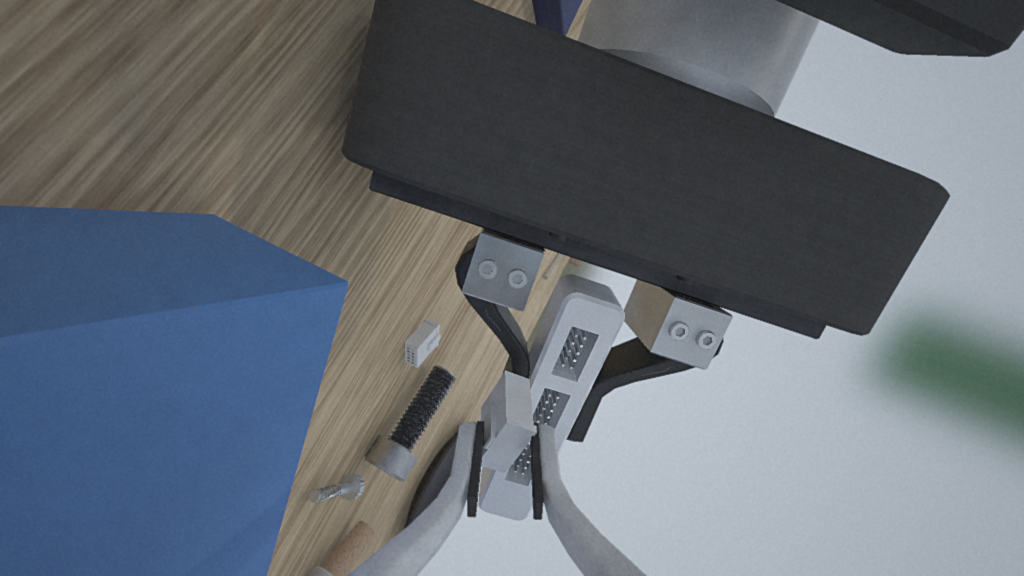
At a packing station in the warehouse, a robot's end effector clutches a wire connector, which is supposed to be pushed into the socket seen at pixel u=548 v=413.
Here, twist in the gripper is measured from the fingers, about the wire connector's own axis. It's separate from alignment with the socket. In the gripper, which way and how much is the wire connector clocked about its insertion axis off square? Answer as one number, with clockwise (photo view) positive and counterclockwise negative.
25°

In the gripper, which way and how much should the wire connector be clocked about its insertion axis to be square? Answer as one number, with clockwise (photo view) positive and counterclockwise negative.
-25°

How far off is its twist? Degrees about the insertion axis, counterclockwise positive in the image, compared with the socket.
-8

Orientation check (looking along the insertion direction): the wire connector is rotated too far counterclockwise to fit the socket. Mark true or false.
False

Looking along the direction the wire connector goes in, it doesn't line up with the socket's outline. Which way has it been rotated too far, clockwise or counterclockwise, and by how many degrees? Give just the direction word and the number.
clockwise 8

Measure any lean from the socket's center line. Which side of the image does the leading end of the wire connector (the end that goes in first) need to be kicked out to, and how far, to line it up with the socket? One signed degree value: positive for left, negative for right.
-2°

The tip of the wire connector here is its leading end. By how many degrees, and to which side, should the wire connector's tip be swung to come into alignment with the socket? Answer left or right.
2 degrees, right

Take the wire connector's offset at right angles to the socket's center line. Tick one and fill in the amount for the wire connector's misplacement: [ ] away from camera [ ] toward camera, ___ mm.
Toward camera, 9.4 mm

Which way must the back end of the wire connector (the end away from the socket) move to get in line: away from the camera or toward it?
Toward it

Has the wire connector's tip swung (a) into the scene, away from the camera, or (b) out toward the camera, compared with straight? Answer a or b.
b

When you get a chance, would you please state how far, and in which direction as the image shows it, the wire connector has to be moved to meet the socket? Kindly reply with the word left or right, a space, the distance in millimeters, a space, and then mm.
right 12.3 mm

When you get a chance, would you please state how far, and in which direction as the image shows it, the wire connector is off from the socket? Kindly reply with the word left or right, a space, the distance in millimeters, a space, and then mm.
left 12.3 mm

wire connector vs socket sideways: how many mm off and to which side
12.3 mm, left
